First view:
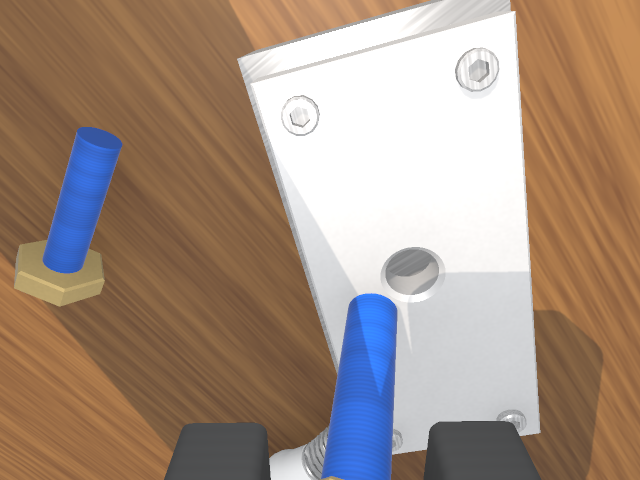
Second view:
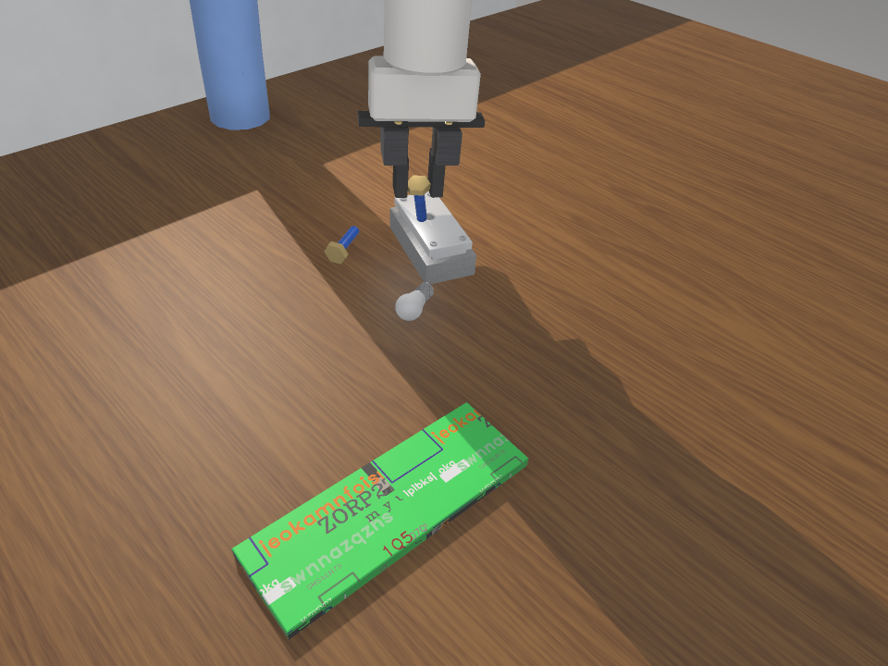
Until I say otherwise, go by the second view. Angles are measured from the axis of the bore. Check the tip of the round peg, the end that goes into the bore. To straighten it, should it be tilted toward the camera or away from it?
Toward the camera
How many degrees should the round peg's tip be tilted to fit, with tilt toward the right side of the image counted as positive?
-6.0°
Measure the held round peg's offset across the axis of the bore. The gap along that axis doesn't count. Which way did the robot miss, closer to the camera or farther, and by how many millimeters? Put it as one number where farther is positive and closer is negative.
-6 mm
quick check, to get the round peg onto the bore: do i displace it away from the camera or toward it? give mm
away from the camera, 6 mm
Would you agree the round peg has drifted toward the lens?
Yes
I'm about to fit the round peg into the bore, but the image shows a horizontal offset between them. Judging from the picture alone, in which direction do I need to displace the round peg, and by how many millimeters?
Right, 5 mm.
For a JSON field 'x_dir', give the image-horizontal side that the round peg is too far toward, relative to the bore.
left
